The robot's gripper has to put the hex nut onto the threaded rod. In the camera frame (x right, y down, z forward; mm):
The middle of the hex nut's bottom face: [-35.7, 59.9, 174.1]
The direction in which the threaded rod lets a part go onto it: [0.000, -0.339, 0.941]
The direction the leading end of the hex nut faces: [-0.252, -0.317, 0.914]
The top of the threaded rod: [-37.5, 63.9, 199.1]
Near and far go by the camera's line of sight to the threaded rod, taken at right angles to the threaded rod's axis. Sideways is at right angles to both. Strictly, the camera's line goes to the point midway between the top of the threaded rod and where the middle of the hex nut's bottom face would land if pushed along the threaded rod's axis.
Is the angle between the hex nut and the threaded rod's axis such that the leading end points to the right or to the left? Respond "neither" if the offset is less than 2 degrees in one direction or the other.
left
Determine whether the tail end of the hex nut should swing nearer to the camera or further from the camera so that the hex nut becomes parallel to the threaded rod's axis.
further
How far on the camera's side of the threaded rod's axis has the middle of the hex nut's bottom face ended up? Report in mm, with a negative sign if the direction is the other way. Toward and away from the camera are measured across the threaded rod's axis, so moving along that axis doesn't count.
12.1
